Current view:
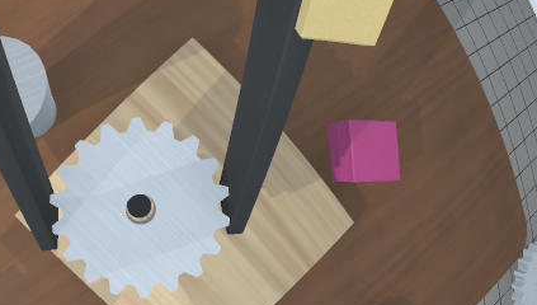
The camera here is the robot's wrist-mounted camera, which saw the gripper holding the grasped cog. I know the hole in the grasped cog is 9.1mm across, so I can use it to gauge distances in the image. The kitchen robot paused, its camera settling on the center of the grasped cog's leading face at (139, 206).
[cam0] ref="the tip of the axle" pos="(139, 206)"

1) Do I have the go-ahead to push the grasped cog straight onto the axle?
Yes. It's lined up and straight, so slide it straight on.
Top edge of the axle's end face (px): (139, 194)
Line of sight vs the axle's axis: 4.8 deg
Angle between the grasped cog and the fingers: 37.4 deg
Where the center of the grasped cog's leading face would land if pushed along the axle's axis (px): (139, 205)
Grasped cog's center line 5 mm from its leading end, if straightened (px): (140, 208)
